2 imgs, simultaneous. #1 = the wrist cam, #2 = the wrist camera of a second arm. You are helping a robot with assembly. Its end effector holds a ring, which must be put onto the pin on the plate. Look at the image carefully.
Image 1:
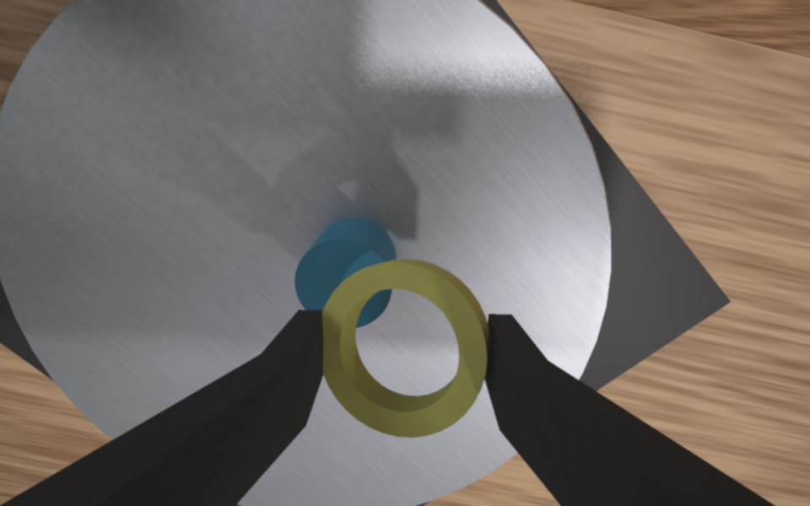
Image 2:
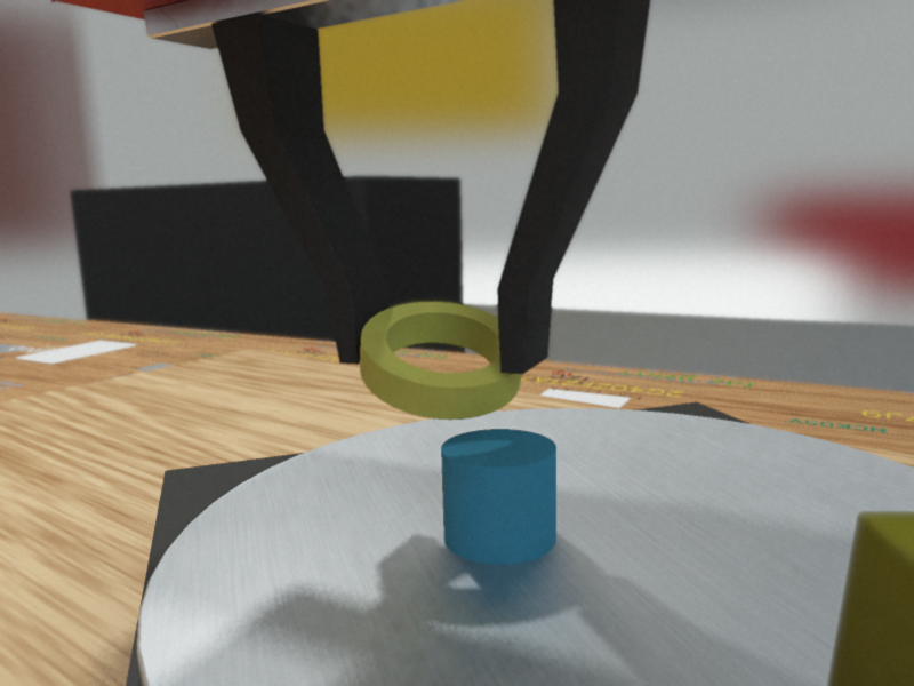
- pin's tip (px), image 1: [343, 286]
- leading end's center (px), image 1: [408, 339]
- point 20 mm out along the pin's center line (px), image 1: [324, 328]
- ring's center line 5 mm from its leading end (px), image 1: [401, 346]
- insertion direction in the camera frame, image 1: [0.03, -0.33, 0.94]
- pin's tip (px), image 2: [498, 446]
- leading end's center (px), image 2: [440, 371]
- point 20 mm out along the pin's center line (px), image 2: [496, 348]
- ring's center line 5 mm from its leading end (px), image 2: [442, 352]
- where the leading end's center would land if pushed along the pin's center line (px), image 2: [442, 428]
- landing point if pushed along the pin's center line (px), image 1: [409, 311]
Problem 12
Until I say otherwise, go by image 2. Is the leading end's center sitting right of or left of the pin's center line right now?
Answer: left
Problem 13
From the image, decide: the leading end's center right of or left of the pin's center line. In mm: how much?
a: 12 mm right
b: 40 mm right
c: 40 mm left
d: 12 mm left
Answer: d
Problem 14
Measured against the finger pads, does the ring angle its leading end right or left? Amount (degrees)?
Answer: left, 17 degrees
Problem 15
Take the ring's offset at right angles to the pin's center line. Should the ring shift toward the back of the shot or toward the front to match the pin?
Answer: Toward the front
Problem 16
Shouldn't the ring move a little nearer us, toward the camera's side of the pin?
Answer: Yes
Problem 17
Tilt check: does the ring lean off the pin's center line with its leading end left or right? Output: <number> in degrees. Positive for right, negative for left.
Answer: -8
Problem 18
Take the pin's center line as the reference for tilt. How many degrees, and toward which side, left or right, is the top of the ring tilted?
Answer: 8 degrees, right
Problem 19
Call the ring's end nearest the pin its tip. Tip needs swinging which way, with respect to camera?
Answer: Toward the camera.
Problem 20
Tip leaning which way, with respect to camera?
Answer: Away from the camera.
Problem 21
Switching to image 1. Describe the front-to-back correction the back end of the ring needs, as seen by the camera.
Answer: Leaning away from the camera
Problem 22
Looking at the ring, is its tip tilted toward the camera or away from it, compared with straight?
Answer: away
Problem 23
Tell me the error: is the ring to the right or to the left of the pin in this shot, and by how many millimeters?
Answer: To the right, 17 millimeters
